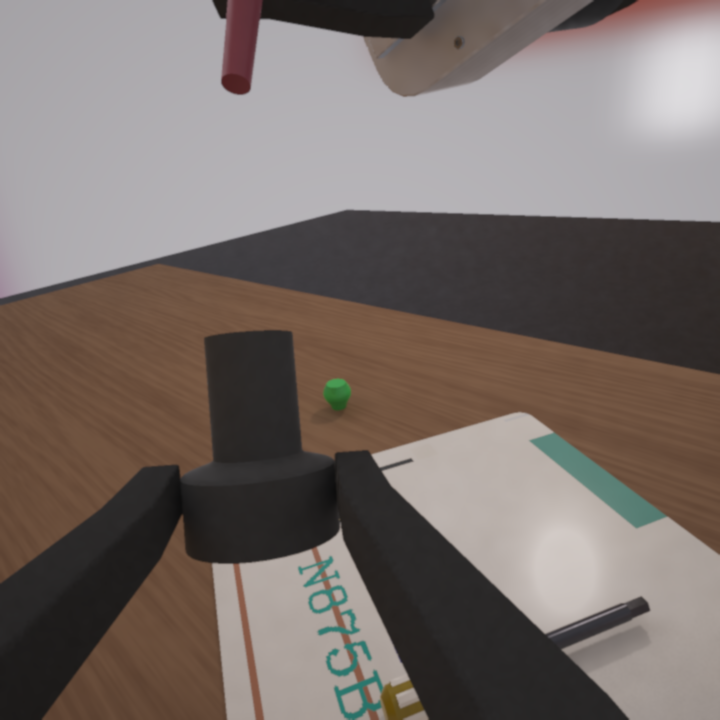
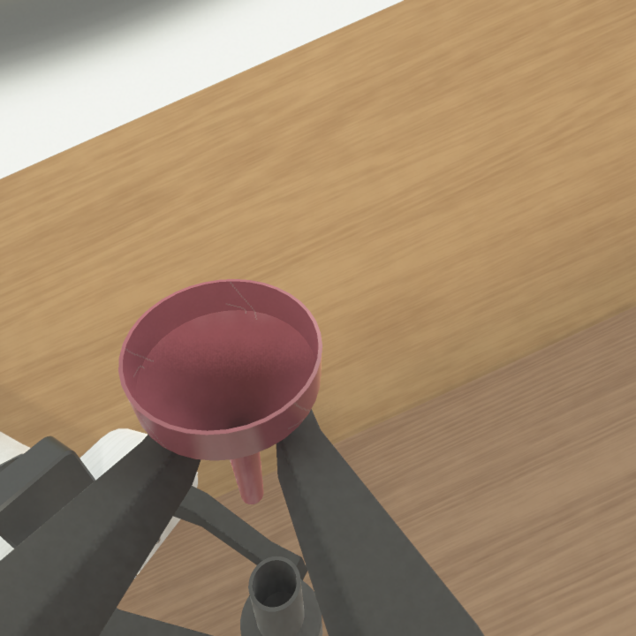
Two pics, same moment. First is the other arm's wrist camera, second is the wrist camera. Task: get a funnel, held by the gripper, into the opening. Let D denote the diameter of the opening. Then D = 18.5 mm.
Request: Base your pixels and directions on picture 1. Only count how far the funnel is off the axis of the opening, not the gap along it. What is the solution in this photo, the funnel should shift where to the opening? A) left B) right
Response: A
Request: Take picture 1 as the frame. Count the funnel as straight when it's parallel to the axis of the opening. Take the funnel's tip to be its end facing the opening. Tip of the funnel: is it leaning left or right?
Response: Left.
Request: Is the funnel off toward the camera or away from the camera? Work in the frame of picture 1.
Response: toward the camera
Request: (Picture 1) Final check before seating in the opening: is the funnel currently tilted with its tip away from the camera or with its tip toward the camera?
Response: It is tilted with its tip 7° toward the camera.
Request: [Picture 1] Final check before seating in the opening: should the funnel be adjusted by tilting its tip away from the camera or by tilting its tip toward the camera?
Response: It should be adjusted by tilting its tip 7° away from the camera.
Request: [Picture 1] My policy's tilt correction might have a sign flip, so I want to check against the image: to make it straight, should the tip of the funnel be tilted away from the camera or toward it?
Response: The tip should be tilted away from the camera.
